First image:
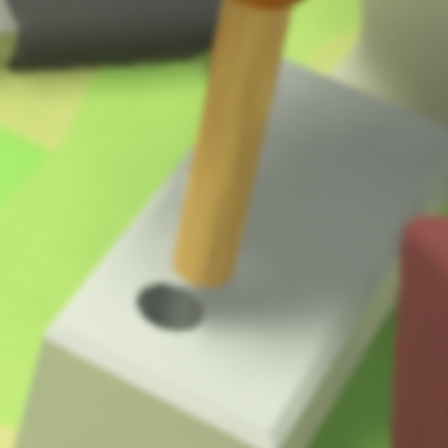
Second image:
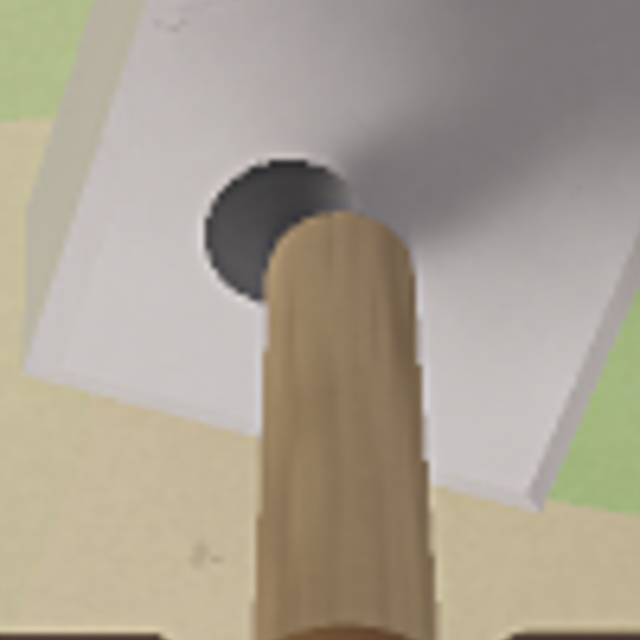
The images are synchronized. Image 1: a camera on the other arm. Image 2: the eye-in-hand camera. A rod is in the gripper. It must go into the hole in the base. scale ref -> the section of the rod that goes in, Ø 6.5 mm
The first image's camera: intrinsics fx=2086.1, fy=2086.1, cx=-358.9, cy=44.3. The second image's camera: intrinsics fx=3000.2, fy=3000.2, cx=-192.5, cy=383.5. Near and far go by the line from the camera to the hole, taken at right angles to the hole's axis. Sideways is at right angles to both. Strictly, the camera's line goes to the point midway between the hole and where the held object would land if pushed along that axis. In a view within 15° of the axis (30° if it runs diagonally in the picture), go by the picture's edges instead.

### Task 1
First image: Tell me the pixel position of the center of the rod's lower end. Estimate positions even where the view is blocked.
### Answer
(202, 266)

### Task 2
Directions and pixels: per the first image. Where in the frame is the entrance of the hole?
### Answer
(169, 307)

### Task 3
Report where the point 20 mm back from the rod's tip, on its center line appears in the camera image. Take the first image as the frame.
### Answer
(233, 122)

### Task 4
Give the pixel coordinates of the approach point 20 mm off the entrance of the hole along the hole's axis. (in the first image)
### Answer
(212, 172)

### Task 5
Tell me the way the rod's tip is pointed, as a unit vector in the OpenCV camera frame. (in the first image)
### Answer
[0.01, 0.79, 0.61]

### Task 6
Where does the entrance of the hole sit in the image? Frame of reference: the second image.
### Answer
(284, 233)

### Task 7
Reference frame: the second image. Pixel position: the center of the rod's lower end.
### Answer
(340, 279)

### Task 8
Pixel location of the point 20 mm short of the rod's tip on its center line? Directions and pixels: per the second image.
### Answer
(343, 491)

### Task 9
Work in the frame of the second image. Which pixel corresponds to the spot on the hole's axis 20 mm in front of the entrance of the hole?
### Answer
(317, 429)

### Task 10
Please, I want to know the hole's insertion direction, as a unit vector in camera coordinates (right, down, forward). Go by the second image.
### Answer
[0.07, -0.45, 0.89]

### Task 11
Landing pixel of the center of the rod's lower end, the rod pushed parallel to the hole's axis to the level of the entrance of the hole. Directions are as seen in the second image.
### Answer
(328, 221)

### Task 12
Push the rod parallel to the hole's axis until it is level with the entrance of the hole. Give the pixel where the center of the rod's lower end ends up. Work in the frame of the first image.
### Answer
(188, 308)

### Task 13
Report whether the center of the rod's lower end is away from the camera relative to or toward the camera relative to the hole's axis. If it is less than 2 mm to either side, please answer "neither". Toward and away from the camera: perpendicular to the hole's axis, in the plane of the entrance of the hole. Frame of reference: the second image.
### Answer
neither

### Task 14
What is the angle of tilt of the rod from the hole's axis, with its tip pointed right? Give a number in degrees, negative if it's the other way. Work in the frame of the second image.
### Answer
4

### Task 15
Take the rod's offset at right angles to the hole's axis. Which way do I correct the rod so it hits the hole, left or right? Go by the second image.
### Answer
left

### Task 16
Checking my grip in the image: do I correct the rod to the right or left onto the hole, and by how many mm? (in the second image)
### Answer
Left, 2.1 mm
